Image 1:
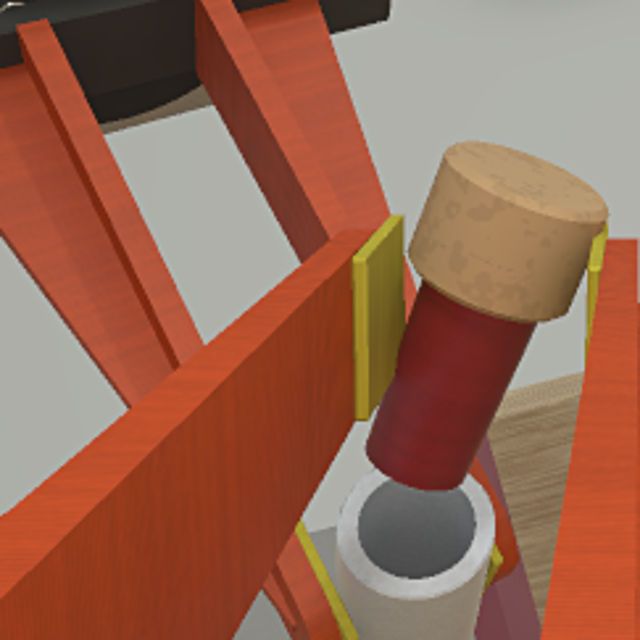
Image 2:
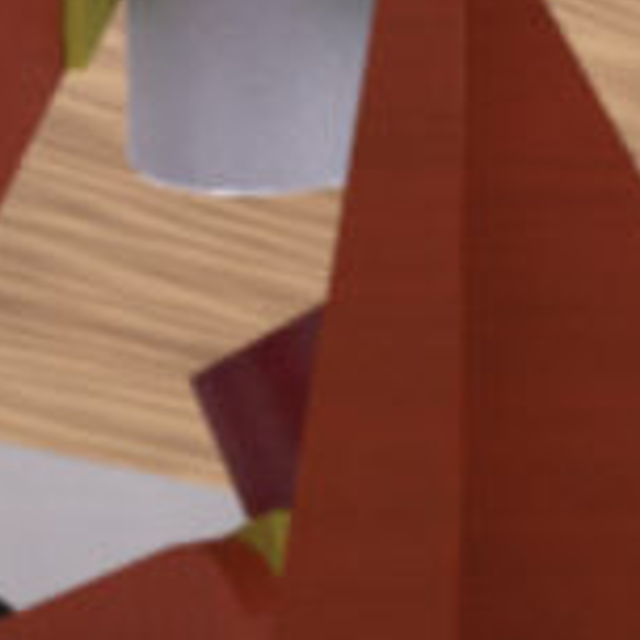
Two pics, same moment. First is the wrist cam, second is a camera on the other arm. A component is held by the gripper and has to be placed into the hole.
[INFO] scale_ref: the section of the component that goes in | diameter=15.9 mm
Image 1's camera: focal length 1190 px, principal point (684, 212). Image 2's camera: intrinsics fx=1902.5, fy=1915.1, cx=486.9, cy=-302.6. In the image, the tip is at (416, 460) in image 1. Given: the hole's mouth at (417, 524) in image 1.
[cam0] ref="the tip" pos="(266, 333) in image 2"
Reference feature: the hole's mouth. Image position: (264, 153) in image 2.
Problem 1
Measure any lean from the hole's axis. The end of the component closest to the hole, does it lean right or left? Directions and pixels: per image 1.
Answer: It leans left.
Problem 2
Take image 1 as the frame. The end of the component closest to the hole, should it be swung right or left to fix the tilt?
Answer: It should be swung right.
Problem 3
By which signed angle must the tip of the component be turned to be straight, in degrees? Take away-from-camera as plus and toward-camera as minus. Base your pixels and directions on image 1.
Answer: +29°
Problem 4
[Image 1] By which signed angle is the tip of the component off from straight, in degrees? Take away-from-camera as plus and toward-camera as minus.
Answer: -29°
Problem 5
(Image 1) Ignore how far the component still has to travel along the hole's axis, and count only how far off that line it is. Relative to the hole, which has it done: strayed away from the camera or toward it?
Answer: away
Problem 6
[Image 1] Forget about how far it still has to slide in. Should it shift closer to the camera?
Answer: Yes
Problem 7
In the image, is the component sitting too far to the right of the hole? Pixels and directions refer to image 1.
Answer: No
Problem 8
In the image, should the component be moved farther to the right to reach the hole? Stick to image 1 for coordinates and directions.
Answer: Yes
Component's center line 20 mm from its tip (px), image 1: (467, 333)
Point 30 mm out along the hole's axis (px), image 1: (430, 410)
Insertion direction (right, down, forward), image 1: [-0.22, 0.67, 0.71]
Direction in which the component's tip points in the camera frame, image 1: [-0.39, 0.89, 0.24]
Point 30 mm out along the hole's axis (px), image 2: (271, 509)
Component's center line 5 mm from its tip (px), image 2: (294, 391)
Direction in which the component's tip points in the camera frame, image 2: [-0.47, -0.85, 0.22]
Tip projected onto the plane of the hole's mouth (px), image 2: (263, 161)
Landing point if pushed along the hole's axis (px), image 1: (410, 510)
